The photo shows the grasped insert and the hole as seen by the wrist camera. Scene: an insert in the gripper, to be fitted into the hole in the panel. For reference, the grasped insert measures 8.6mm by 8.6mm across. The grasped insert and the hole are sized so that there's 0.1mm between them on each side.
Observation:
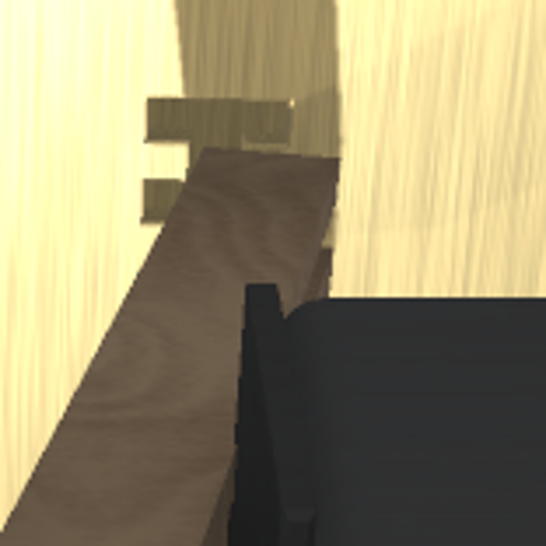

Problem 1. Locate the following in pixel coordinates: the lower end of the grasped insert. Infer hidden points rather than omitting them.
[267, 217]
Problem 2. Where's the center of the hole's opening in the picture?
[216, 163]
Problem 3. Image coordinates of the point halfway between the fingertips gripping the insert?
[104, 485]
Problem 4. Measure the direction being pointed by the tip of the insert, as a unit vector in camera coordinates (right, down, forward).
[0.22, -0.28, 0.94]
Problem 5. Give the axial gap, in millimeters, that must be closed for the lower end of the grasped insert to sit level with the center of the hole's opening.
1.8 mm
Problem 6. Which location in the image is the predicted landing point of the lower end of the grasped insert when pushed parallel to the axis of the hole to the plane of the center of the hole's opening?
[266, 204]
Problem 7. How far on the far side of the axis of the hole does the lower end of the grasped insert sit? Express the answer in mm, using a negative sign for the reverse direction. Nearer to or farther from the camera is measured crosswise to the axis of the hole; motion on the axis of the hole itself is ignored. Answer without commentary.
3.2
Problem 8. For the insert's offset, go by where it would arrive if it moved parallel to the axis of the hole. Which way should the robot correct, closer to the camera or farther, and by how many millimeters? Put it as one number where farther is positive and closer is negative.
-3.2 mm
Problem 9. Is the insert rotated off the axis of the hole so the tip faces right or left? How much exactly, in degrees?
7.7° right
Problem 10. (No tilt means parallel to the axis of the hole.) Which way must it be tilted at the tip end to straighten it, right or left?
left
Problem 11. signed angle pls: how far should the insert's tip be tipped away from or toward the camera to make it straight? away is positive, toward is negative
-13.7°
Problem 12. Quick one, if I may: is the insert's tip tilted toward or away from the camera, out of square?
Away
